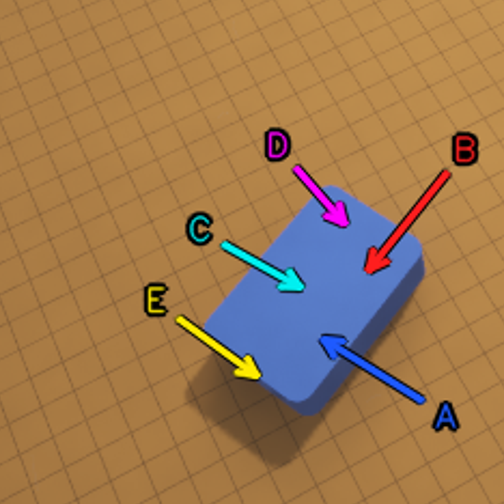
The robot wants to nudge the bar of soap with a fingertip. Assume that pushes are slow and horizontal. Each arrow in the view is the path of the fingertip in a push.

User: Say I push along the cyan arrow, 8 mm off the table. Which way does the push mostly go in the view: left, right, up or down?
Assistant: right

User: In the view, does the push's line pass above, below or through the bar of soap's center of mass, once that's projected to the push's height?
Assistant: Through it

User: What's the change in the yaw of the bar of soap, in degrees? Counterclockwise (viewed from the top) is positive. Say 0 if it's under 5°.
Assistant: 0
